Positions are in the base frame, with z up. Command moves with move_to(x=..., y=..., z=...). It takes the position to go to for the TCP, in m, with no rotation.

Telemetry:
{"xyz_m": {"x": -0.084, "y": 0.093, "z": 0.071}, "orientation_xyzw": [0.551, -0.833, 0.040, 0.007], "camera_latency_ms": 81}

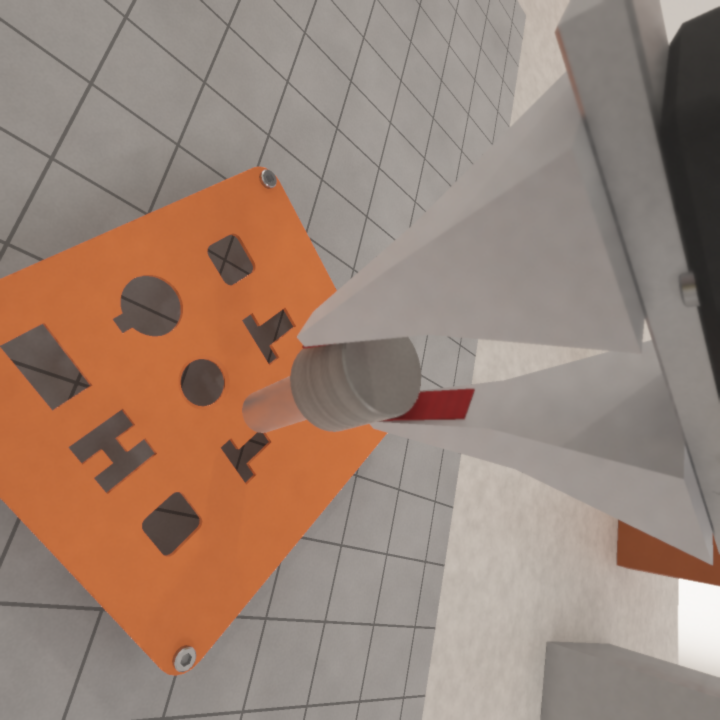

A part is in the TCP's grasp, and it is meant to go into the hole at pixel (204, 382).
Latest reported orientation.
[0.551, -0.833, 0.040, 0.007]
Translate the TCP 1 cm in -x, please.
move_to(x=-0.094, y=0.093, z=0.071)
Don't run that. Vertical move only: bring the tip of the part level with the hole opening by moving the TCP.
move_to(x=-0.084, y=0.093, z=0.056)
